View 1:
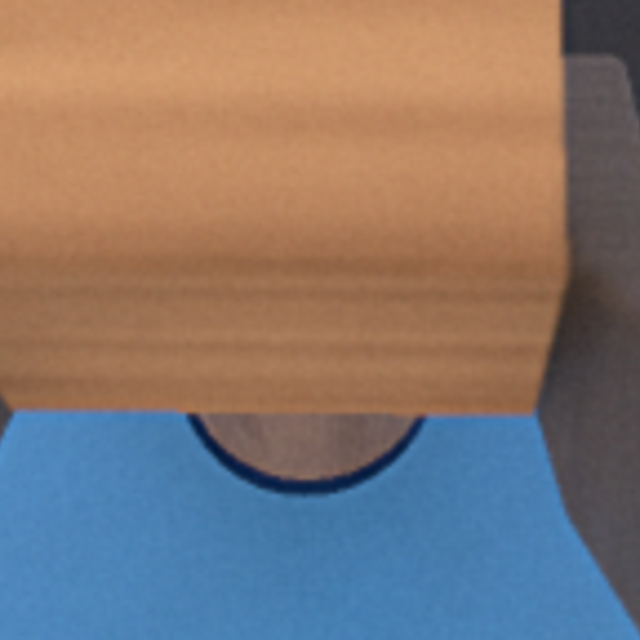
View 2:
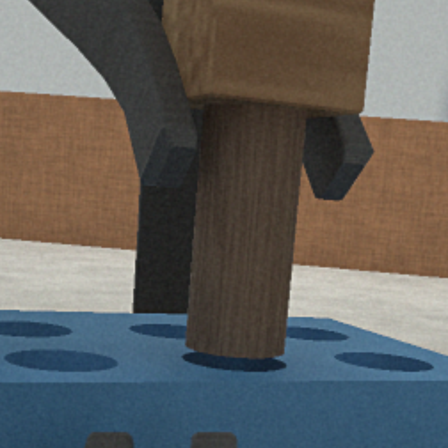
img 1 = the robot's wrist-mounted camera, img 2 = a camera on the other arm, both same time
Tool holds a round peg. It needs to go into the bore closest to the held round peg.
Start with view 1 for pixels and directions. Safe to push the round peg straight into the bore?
Yes. It's lined up and straight, so push it straight in.
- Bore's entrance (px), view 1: (307, 361)
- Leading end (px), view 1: (309, 352)
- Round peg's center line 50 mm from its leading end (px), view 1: (271, 104)
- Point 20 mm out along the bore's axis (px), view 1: (296, 284)
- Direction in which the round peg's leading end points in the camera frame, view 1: [0.00, 0.46, 0.89]
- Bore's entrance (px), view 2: (234, 360)
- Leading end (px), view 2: (234, 348)
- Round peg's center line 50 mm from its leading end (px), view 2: (260, 50)
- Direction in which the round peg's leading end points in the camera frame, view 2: [-0.08, 0.99, 0.15]
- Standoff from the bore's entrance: 2.2 mm
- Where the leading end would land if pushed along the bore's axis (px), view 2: (233, 361)
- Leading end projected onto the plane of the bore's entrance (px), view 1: (310, 359)
